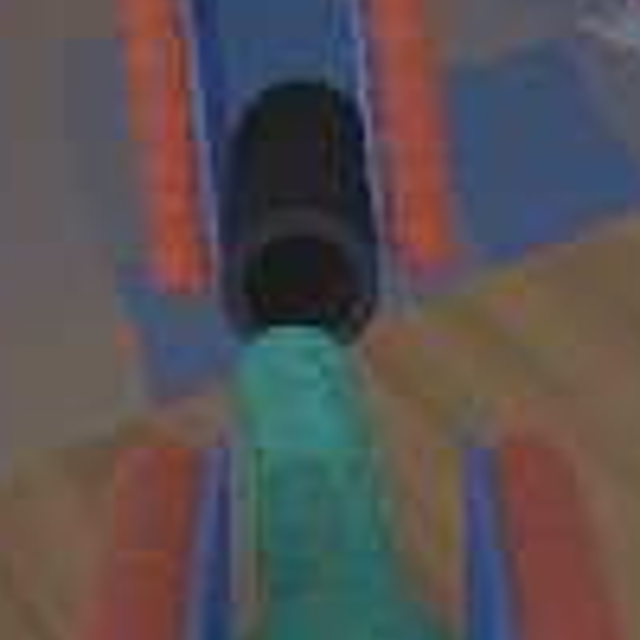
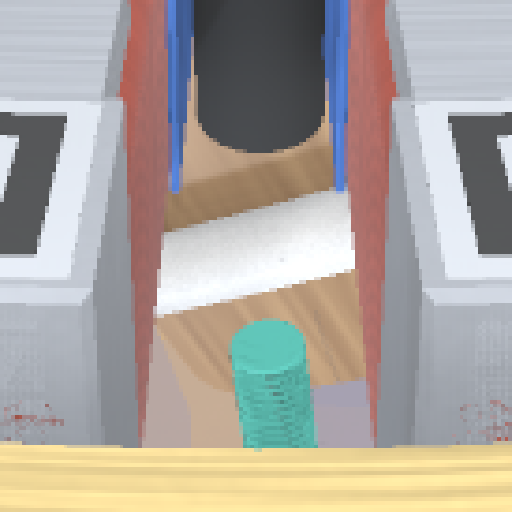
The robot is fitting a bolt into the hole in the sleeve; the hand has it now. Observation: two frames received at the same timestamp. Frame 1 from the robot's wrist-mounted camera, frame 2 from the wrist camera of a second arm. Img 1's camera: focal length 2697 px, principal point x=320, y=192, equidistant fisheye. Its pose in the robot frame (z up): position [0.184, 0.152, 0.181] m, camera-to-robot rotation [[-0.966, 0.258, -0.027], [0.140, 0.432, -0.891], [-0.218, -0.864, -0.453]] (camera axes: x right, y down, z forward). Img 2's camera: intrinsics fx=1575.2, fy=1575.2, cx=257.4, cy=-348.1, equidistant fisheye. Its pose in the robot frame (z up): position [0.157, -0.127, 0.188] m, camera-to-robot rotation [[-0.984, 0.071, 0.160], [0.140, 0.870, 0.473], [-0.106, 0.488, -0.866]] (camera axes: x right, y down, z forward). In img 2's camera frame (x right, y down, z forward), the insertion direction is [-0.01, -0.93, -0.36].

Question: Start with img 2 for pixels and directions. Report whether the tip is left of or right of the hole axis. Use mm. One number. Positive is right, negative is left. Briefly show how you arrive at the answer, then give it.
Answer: Tip at x=267, y=344, hole at x=260, y=116
Gap along the axis ≈ 26.8 mm
Pushed straight in, it lands at x=264, y=144
Its miss has a component of 3.2 px right
Scale that way ≈ 10.84 px/mm
Offset = 3.2 / 10.84 = 0.3 mm
Answer: 0.3
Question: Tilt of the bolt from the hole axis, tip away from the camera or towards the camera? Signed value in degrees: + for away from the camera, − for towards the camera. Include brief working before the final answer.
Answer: Tip at x=267, y=344
10 mm back along its center line: x=275, y=407
If it were straight, that would be at x=268, y=407
The difference has a component of 0.3 px away from the camera
At about 6.9 px/mm, that's 0.3 / 6.9 = 0.0 mm
Its tail end leans asin(0.0 / 10) = 0° that way
Answer: 0
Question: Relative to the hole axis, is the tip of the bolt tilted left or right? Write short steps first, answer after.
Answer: Tip at x=267, y=344
10 mm back along its center line: x=275, y=407
If it were straight, that would be at x=268, y=407
The difference has a component of 7.0 px right
At about 9.54 px/mm, that's 7.0 / 9.54 = 0.7 mm
Its tail end leans asin(0.7 / 10) = 4° that way, so its tip points left
Answer: left
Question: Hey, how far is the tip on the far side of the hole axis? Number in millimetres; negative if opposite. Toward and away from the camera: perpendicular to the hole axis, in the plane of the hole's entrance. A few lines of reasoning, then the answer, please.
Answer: Img 2: tip at x=267, y=344, hole at x=260, y=116
Img 1: tip at x=294, y=379, hole at x=299, y=287
Let g be the gap along the axis, d the offset away from img 2's camera, and s the offset to the right in img 2
s ≈ 0.3 mm
In img 2 it looks 23.7 mm out along the axis: 0.79 g - 0.62 d = 23.7
In img 1 it looks 5.9 mm out along the axis: 0.37 g + 0.92 d - 0.12 s = 5.9
Solving: g = 26.7 mm, d = -4.3 mm
Answer: -4.3
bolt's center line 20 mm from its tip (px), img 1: x=317, y=518
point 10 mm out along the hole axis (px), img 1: x=298, y=339
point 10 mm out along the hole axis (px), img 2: x=262, y=195
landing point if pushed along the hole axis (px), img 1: x=297, y=233
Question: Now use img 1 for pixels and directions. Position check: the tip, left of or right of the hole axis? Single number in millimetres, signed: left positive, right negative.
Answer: 0.2
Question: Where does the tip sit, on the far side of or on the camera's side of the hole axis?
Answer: camera's side
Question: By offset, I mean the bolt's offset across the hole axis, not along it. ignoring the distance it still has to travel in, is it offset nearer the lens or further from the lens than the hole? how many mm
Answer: nearer the lens, 4.2 mm
